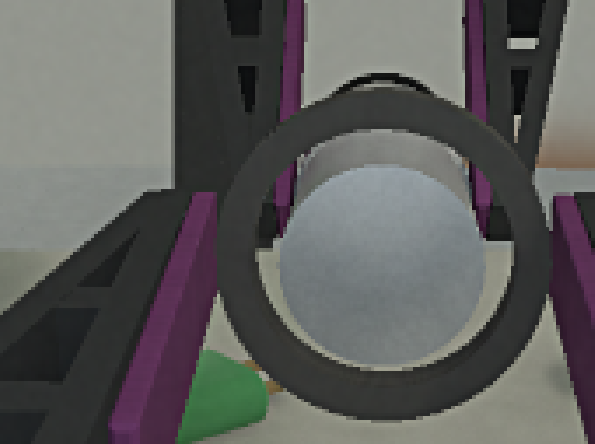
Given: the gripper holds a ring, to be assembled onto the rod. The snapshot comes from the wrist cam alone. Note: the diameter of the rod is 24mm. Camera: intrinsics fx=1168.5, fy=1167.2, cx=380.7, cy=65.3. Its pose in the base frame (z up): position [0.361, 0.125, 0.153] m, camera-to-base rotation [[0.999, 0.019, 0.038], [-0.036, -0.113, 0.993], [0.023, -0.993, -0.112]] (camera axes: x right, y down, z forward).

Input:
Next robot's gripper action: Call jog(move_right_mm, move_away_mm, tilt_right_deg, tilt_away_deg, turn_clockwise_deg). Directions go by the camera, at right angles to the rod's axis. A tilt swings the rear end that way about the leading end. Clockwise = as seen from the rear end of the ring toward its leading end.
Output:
jog(-0.2, 5.7, 2, 0, 0)

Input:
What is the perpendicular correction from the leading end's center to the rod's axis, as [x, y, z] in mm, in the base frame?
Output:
[-0.1, 0.1, -5.7]

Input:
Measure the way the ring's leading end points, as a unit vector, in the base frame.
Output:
[0.08, 1.00, 0.02]

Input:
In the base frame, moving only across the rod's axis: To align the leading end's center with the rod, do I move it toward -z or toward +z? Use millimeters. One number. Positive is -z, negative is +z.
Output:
6

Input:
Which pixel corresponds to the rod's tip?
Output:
x=382, y=266

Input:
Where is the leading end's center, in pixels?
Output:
x=384, y=247

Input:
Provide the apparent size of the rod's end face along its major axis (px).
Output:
206

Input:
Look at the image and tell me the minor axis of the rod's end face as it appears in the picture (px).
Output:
199

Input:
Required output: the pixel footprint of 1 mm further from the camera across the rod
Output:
8.4

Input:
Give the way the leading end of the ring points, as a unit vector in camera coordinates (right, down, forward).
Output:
[0.05, -0.13, 0.99]

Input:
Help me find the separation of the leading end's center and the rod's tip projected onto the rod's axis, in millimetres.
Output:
12

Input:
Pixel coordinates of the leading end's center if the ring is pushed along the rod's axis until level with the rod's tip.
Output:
x=384, y=218
